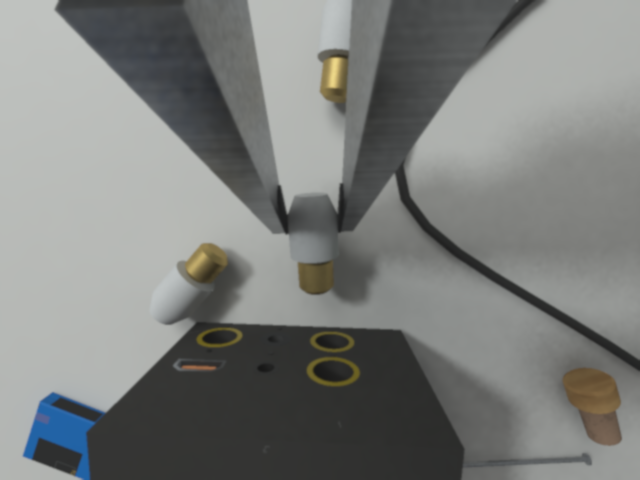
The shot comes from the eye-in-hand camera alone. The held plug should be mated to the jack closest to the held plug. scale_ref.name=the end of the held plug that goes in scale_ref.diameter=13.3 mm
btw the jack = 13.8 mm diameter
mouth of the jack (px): [332, 341]
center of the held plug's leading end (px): [316, 290]
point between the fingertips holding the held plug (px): [312, 226]
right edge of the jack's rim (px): [349, 341]
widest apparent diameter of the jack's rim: 34 px
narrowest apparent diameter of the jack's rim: 15 px
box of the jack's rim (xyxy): [315, 333, 349, 349]
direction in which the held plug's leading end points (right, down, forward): [0.06, 0.97, 0.25]
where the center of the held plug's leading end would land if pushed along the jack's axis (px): [315, 343]

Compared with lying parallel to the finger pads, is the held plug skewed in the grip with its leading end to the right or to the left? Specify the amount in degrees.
1° right

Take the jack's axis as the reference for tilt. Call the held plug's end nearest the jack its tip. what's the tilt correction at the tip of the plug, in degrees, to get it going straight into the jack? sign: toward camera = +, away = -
+6°

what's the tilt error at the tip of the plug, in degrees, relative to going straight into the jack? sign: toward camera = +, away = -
-6°

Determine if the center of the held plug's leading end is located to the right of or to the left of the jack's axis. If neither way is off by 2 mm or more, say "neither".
left

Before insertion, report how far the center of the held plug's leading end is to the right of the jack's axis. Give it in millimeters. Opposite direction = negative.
-6.7
